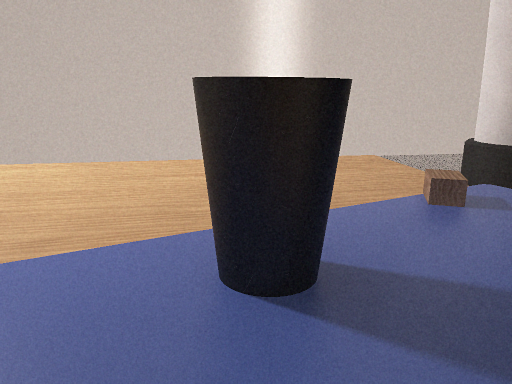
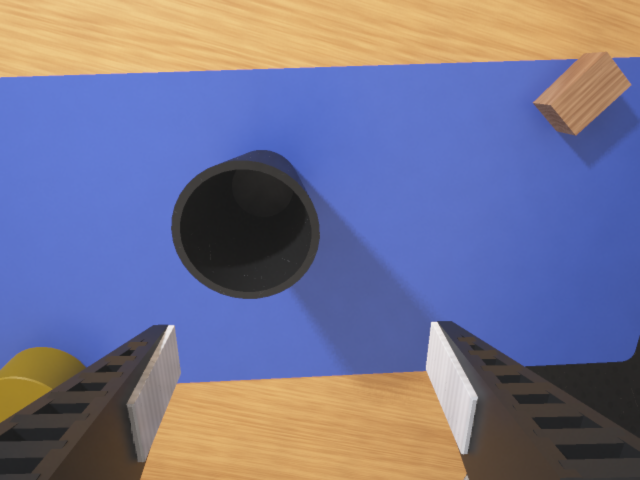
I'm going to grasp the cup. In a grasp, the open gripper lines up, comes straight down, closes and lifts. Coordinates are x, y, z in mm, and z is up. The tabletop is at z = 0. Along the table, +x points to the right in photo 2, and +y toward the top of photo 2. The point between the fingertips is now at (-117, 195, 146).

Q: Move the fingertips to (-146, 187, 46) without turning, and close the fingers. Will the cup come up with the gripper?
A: Yes.
